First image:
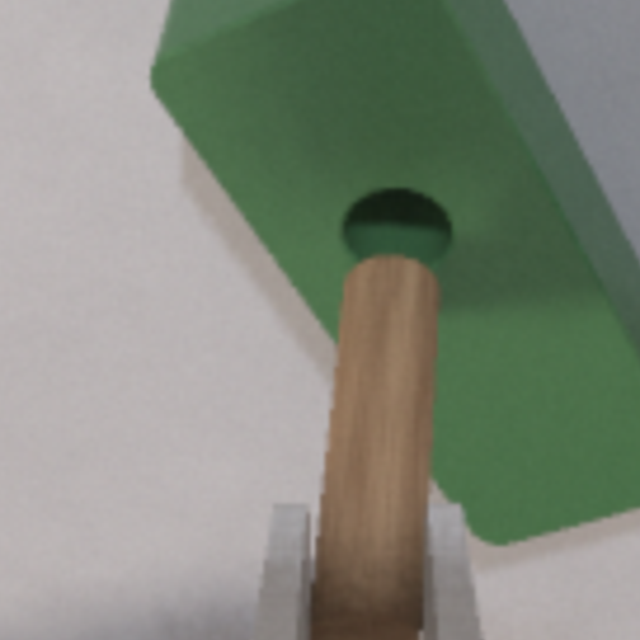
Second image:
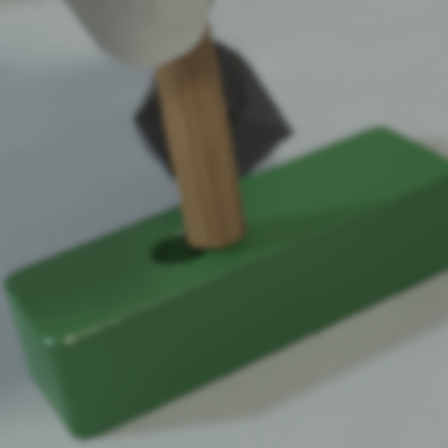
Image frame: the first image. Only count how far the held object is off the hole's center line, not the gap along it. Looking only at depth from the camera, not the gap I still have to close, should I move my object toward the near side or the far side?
Toward the near side.
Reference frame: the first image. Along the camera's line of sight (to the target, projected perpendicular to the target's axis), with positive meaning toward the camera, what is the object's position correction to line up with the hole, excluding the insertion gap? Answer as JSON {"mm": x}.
{"mm": 6.5}
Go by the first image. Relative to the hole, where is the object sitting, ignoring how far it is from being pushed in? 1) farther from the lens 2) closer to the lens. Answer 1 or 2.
1
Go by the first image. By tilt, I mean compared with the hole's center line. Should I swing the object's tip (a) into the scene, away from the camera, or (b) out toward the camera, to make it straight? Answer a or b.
a
